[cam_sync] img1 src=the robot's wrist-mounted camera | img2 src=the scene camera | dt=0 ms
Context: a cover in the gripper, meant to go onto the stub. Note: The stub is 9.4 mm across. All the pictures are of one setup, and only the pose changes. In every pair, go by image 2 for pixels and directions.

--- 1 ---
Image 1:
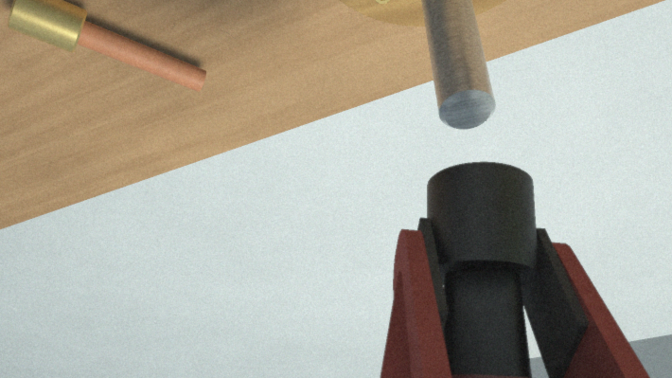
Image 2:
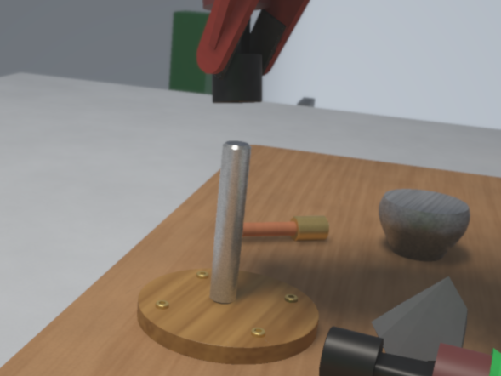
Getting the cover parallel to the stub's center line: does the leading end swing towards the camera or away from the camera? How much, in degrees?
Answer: Away, 11°

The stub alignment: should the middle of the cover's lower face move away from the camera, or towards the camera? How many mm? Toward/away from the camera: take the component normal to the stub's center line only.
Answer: Towards, 1 mm

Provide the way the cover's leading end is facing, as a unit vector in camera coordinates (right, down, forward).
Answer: [0.02, 0.99, 0.14]

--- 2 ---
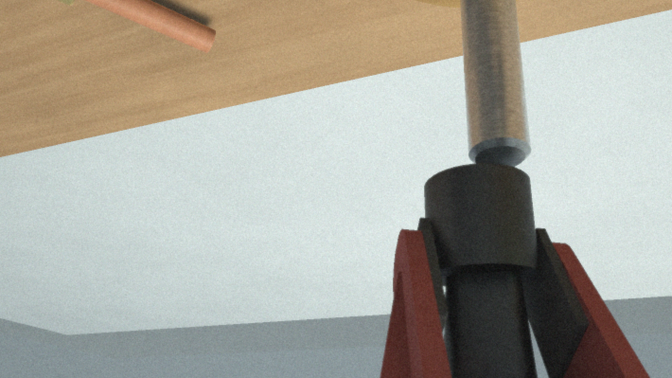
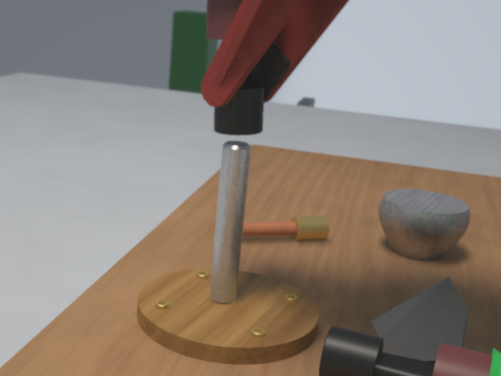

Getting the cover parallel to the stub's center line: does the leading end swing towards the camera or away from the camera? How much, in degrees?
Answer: Away, 1°

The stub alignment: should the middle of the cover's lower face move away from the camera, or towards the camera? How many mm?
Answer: Towards, 4 mm

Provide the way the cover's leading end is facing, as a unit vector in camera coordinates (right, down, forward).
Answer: [0.00, 0.95, 0.31]
